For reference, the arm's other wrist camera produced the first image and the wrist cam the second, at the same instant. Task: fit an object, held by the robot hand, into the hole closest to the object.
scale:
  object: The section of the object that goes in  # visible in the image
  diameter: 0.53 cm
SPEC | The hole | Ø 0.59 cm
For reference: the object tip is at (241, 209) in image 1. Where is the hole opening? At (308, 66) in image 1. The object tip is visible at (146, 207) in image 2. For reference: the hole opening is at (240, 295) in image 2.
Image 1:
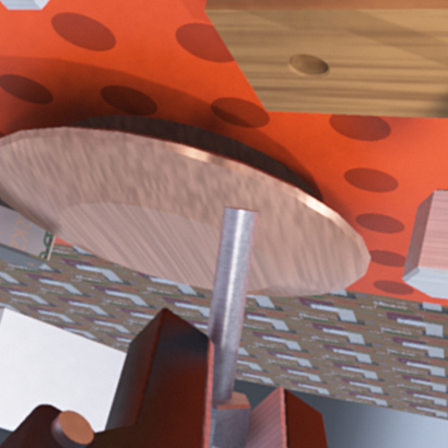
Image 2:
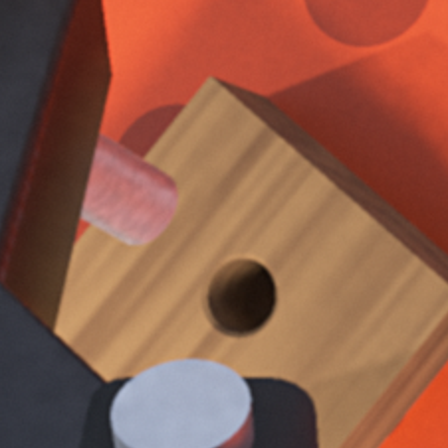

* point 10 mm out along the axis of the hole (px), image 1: (293, 127)
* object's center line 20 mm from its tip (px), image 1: (222, 339)
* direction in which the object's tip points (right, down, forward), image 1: [0.14, -0.96, -0.22]
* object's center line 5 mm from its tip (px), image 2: (97, 179)
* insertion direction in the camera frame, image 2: [0.25, 0.20, 0.95]
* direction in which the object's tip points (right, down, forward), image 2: [0.48, 0.47, 0.74]
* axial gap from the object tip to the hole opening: 2.30 cm
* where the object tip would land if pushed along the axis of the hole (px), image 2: (272, 229)
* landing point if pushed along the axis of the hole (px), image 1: (276, 70)

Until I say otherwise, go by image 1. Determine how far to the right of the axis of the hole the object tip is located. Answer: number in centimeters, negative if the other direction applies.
-0.46

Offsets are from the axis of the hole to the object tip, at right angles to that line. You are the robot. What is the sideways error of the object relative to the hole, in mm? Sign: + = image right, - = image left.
-4.6 mm

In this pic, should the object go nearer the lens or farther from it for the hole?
Nearer

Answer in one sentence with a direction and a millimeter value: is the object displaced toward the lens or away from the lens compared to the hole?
It is displaced 3.5 mm away from the lens.

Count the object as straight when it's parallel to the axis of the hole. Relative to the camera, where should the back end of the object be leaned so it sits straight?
Toward the camera

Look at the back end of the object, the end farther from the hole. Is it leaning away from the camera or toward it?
Away

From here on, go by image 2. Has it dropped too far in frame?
No

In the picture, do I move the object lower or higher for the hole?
Move it lower in the picture.
